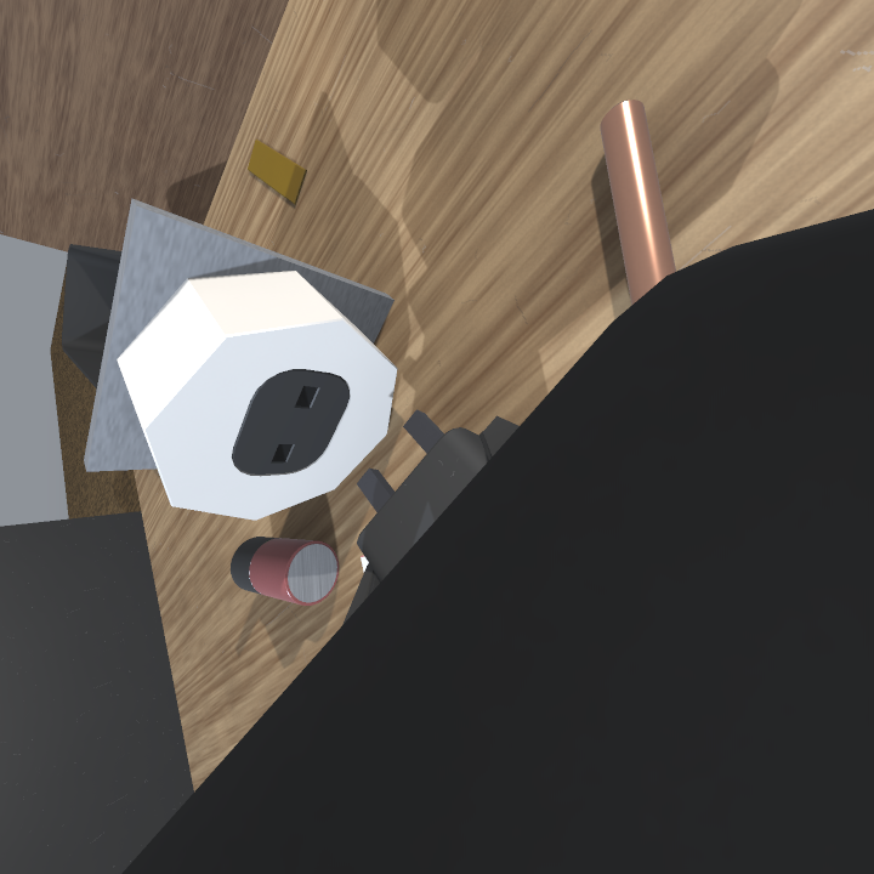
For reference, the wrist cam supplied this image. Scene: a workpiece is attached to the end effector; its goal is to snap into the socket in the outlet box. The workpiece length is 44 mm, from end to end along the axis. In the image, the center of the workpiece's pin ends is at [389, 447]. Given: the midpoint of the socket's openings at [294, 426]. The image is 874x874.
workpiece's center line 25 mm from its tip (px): [440, 510]
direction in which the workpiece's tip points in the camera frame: [-0.59, -0.63, 0.50]
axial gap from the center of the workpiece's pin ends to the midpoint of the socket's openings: 0.027 m
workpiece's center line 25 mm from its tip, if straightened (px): [441, 509]
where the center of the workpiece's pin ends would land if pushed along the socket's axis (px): [344, 394]
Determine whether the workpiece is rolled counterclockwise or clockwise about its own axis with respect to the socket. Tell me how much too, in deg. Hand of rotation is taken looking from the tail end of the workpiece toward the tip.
clockwise, 14°
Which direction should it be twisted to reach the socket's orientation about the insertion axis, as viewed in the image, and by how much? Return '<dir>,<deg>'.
counterclockwise,14
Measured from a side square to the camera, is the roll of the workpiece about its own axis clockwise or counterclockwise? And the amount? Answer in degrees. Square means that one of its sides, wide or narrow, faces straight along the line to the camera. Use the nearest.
counterclockwise, 21°
